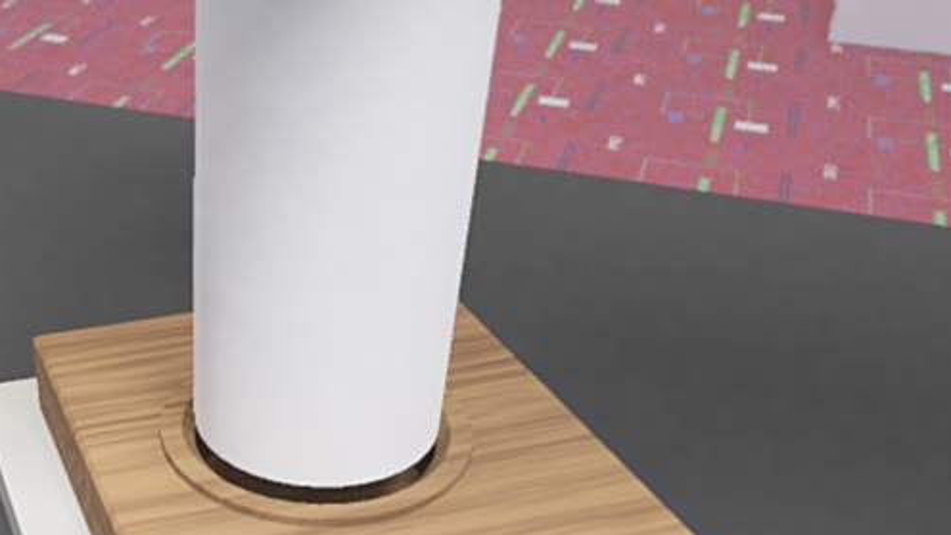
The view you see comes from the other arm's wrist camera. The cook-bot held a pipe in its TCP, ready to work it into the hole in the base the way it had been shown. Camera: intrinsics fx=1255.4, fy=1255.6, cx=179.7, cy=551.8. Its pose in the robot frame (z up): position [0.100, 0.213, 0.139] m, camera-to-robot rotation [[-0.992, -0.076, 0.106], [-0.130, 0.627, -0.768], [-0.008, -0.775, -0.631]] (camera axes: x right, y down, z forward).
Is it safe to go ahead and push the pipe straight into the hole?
Yes. It's lined up and straight, so slide it straight in.
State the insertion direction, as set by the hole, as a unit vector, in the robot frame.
[0.00, 0.00, -1.00]
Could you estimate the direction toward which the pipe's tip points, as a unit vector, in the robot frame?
[0.00, 0.00, -1.00]
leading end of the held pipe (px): (315, 414)
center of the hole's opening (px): (315, 424)
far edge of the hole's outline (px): (319, 362)
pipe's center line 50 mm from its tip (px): (338, 103)
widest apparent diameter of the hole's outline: 243 px
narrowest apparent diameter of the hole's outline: 134 px
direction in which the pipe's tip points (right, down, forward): [0.01, 0.78, 0.63]
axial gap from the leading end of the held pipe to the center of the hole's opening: 1.8 mm
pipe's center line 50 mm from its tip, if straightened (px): (337, 103)
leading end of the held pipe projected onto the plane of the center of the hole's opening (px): (315, 424)
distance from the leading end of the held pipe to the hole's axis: 0.0 mm
